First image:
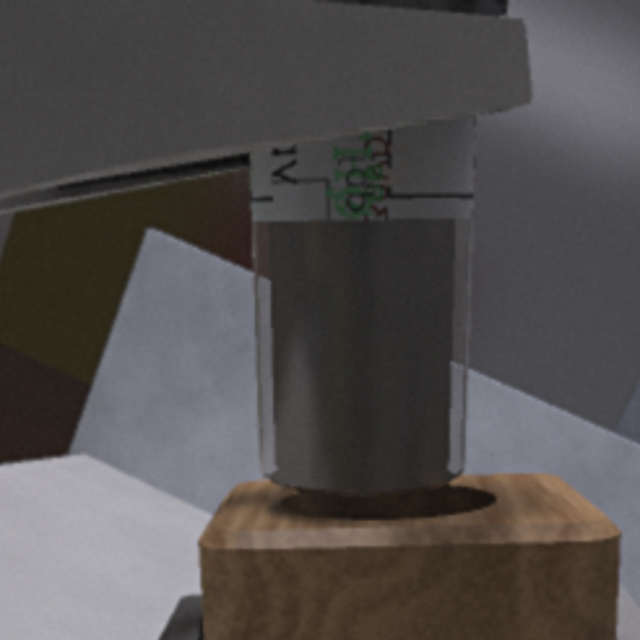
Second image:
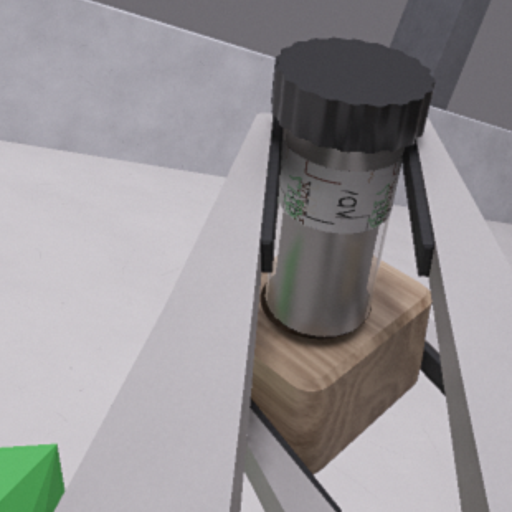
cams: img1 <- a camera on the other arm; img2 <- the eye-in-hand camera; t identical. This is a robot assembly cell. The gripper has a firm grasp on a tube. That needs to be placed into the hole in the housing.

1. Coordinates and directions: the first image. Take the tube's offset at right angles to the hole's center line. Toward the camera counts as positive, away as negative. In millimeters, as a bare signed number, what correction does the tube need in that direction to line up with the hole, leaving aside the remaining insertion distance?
-3.6
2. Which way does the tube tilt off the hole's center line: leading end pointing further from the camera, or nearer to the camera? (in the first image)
Further
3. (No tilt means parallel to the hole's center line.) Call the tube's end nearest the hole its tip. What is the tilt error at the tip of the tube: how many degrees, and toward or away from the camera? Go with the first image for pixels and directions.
4° away from the camera
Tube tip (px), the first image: (361, 475)
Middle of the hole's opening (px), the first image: (387, 499)
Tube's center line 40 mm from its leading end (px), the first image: (361, 143)
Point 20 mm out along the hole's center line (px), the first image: (385, 347)
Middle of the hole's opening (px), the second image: (316, 299)
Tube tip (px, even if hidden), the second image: (317, 300)
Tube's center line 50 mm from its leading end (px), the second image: (345, 127)
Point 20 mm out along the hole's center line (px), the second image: (320, 236)
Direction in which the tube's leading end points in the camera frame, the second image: [-0.11, 0.86, 0.50]
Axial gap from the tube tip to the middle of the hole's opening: 3.9 mm
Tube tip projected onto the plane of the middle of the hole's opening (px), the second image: (316, 311)
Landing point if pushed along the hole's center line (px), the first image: (362, 504)
